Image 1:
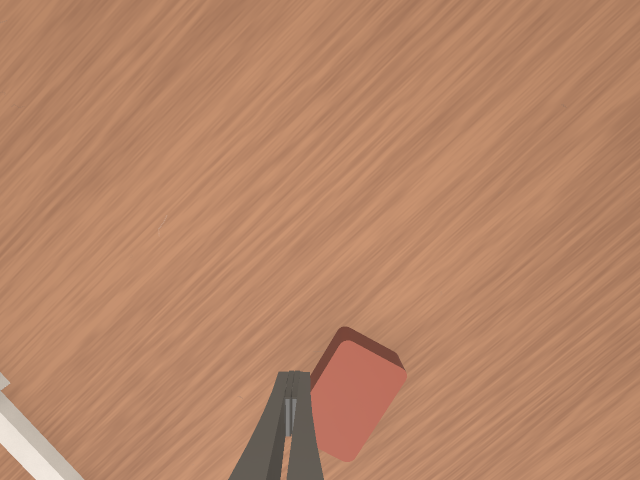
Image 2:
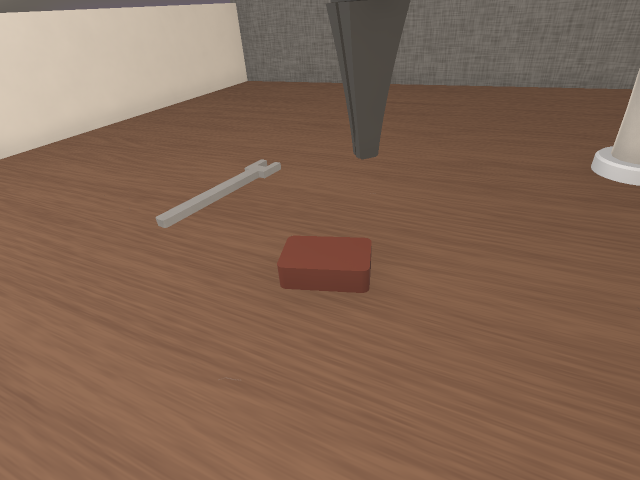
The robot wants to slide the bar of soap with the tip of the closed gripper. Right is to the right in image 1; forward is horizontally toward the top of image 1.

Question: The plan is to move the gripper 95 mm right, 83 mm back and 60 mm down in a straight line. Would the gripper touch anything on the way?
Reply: No
